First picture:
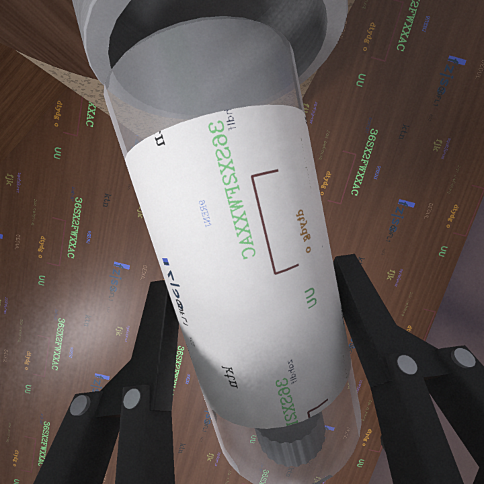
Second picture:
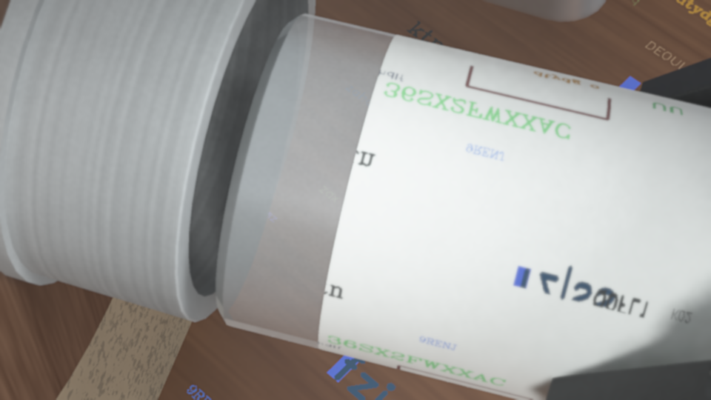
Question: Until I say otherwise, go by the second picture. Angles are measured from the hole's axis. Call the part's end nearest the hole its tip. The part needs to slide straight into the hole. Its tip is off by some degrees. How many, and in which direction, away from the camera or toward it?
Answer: 3.9 degrees, toward the camera.
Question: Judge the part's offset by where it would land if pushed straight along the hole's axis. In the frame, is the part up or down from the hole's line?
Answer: It's down from the line in the frame.
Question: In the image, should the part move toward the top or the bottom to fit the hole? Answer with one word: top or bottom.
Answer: top
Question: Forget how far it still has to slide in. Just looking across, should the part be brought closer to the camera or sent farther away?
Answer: farther away
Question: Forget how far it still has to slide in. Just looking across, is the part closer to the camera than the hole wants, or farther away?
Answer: closer
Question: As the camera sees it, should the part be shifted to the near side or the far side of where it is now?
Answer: the far side
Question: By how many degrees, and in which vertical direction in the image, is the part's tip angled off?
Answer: 2.0° down
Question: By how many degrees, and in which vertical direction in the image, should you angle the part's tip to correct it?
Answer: 2.0° up
